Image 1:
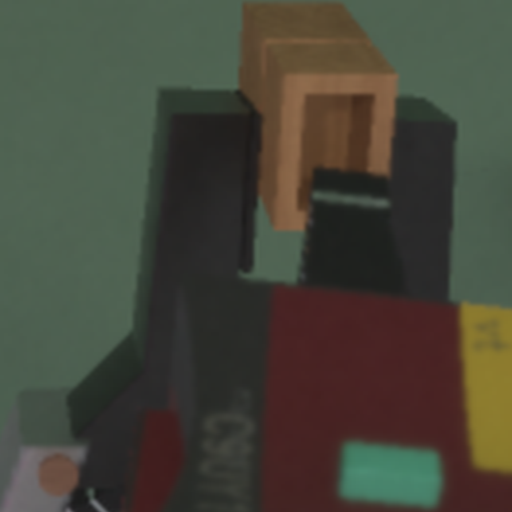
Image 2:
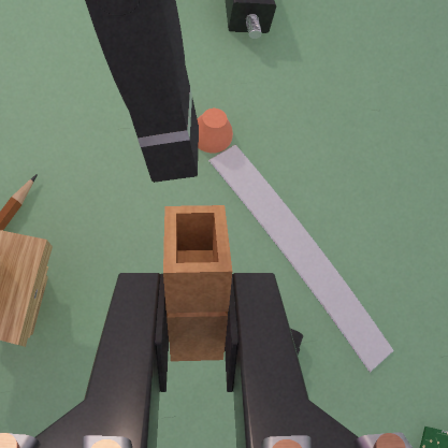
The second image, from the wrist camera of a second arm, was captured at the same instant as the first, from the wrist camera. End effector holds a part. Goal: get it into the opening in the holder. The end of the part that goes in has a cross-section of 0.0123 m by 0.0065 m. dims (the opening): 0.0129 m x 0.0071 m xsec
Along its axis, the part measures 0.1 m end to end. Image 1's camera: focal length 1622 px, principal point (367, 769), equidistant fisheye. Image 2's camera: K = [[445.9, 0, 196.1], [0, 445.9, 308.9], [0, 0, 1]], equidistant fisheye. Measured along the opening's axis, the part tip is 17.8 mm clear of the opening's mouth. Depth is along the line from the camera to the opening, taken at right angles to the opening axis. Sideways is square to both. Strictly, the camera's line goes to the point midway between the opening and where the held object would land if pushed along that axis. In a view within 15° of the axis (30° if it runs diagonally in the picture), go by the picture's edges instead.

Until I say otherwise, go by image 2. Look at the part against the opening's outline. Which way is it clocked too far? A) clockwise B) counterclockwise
A
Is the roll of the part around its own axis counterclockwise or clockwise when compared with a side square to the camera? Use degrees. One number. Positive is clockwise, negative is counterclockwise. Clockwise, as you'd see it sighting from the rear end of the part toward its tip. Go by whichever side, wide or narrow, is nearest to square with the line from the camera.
11
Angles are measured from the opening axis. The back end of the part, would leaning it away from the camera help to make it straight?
Yes
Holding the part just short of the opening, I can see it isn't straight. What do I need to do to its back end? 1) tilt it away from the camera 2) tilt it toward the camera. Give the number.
1
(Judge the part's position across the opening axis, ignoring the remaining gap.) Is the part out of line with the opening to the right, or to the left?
left
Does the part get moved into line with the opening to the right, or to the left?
right
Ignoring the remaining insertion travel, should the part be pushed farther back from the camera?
Yes.
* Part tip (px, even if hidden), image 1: (340, 228)
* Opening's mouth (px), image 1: (335, 153)
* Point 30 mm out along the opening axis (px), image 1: (403, 273)
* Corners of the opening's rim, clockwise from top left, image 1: (304, 93), (375, 94), (364, 211), (296, 211)
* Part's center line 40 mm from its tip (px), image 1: (347, 466)
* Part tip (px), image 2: (177, 155)
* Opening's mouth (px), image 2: (196, 236)
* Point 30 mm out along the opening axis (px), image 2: (197, 77)
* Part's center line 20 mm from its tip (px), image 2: (144, 32)
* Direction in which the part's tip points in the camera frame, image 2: [0.18, 0.55, 0.81]
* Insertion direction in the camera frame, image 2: [0.00, 0.61, 0.80]
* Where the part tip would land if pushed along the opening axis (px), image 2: (179, 240)
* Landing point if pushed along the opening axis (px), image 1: (306, 161)
